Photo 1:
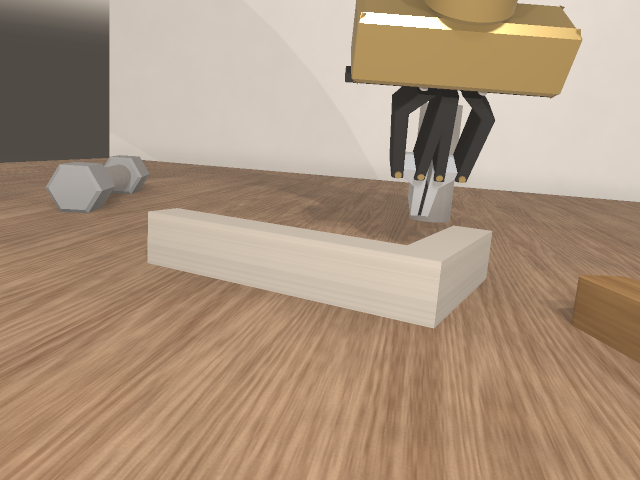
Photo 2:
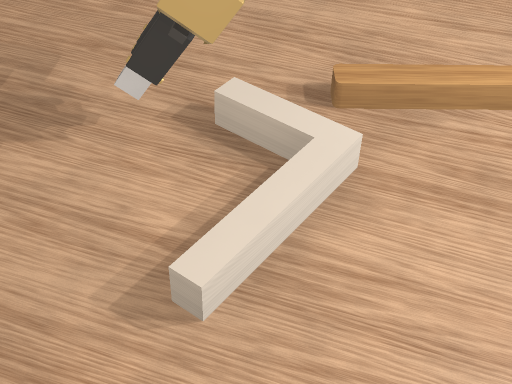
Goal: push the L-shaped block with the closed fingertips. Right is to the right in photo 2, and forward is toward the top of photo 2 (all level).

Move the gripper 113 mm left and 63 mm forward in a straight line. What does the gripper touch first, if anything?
Nothing
